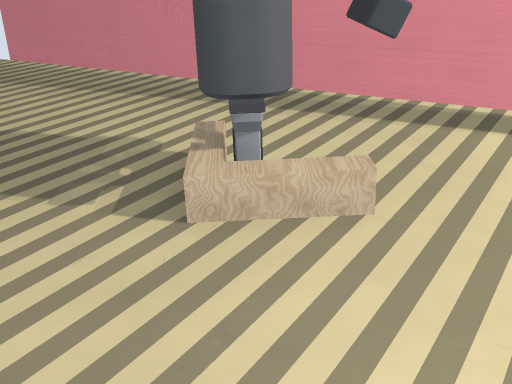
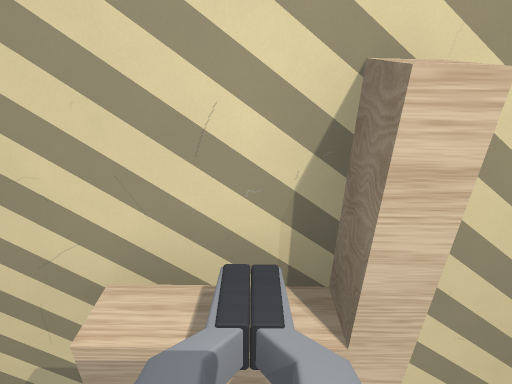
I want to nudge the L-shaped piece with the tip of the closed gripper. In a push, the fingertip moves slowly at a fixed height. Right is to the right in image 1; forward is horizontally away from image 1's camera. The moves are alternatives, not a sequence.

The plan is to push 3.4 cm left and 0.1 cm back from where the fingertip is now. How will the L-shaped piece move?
It slides, and turns counterclockwise by about 10° (seen from above).

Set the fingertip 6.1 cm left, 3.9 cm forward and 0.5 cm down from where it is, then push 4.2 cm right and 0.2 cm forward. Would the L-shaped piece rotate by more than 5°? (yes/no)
yes

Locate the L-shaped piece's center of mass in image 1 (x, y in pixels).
[244, 174]

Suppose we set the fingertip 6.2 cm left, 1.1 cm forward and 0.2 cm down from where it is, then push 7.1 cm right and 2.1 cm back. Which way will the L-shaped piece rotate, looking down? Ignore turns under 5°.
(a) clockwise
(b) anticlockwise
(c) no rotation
a

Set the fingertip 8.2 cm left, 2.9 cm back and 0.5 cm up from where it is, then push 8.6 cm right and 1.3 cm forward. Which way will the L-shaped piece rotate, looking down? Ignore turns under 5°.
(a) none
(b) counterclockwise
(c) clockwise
a

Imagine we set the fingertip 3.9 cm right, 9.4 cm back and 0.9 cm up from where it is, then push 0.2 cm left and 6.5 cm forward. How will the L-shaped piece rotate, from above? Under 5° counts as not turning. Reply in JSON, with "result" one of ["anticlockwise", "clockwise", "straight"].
{"result": "anticlockwise"}

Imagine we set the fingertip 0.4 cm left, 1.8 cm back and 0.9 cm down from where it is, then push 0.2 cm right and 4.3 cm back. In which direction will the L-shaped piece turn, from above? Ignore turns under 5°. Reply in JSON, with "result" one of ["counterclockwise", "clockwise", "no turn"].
{"result": "no turn"}

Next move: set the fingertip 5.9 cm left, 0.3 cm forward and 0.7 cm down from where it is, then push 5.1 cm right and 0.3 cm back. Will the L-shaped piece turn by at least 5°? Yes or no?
Yes

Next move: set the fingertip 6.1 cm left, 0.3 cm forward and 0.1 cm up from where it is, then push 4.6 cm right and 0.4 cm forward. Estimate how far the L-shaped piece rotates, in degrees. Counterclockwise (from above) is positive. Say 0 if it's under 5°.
-14

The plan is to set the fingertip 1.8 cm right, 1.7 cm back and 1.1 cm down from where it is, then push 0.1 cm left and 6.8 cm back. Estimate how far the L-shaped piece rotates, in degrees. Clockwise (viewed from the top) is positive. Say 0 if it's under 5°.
18

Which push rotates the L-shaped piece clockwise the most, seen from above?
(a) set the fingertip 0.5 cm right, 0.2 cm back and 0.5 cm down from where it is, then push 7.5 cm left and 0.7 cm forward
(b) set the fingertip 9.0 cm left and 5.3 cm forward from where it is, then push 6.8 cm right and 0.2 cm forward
(b)

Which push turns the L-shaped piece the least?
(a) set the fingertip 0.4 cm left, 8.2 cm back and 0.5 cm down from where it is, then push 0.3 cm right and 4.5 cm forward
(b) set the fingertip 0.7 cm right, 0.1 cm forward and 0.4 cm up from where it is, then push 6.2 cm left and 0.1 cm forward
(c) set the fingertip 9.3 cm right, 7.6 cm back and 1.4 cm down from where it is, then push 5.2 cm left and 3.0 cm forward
(a)

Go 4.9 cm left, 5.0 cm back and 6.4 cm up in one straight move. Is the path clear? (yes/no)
no
